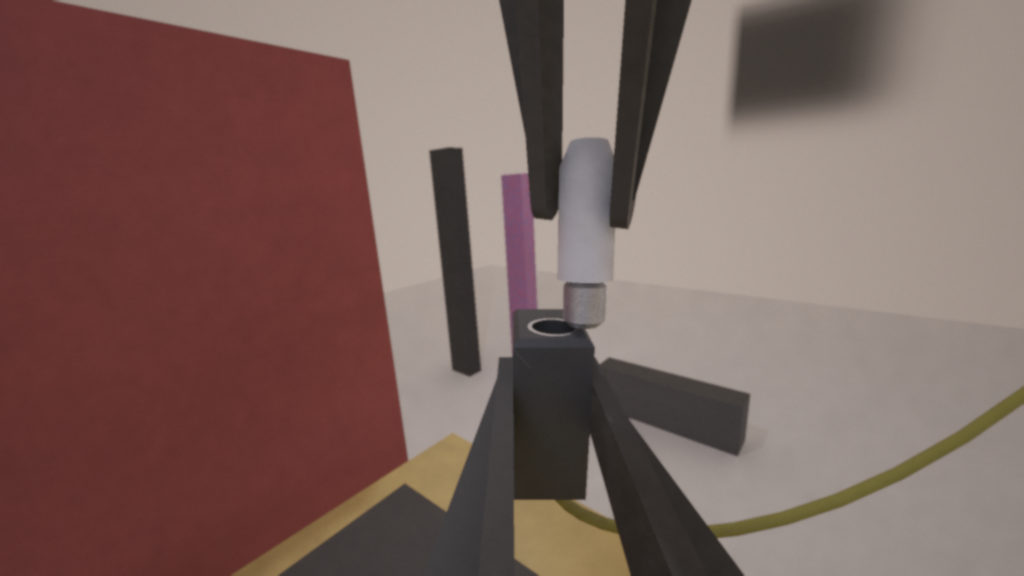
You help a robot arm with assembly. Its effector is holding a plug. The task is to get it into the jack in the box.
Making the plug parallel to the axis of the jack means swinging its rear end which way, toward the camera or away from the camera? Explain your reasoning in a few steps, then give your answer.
If it were straight, the plug would be seen about 70° from end-on
It's seen about 76° from end-on
Its rear end leans 76 - 70 = 6° away from the camera, so its tip points toward the camera
Final answer: Toward
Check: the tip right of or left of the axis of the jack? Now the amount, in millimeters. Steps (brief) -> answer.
Tip at [583, 325], jack at [553, 326]
Gap along the axis ≈ 0.6 mm
Pushed straight in, it lands at [583, 326]
Its miss has a component of 30.0 px right
Scale that way ≈ 3.35 px/mm
Offset = 30.0 / 3.35 = 9.0 mm
Final answer: Right, 9.0 mm
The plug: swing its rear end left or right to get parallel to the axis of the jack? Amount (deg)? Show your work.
Tip at [583, 325]
50 mm back along its center line: [588, 151]
If it were straight, that would be at [592, 149]
The difference has a component of 2.9 px left
At about 3.72 px/mm, that's 2.9 / 3.72 = 0.8 mm
Its rear end leans asin(0.8 / 50) = 1° that way, so its tip points right
Final answer: Right, 1 degree
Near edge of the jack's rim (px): [552, 334]
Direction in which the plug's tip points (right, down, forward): [0.00, 0.99, 0.17]
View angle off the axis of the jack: 70 degrees
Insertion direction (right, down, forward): [0.00, 0.97, 0.26]
